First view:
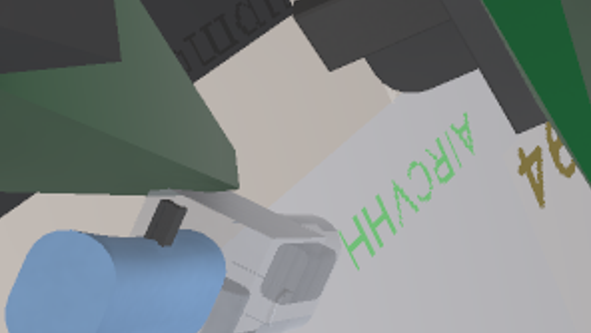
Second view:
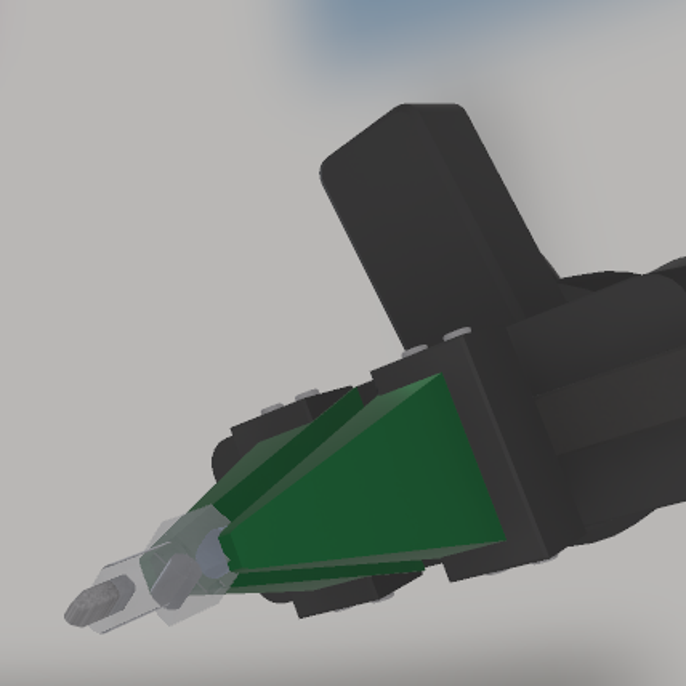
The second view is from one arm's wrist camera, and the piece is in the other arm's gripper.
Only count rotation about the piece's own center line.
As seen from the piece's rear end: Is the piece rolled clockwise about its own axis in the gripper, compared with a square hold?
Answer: Yes
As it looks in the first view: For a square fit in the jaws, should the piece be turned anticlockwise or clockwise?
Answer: Anticlockwise
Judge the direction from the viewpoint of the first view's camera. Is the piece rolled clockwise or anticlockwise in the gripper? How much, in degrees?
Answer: 31° clockwise
